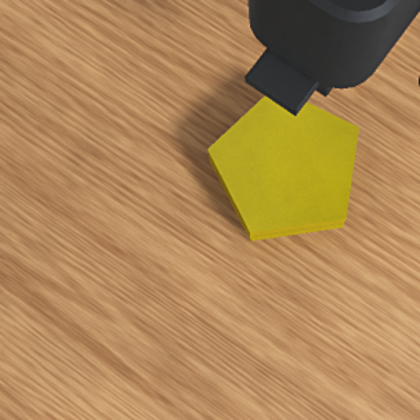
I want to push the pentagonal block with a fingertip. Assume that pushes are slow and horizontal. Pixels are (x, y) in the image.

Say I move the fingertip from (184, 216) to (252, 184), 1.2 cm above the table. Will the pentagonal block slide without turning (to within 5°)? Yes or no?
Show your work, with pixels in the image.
In the image, it goes mostly right.
The center of mass is at (286, 167).
The push's line passes through the center of mass.
Pushing right, through the center of mass, slides it with almost no turn.
Answer: Yes
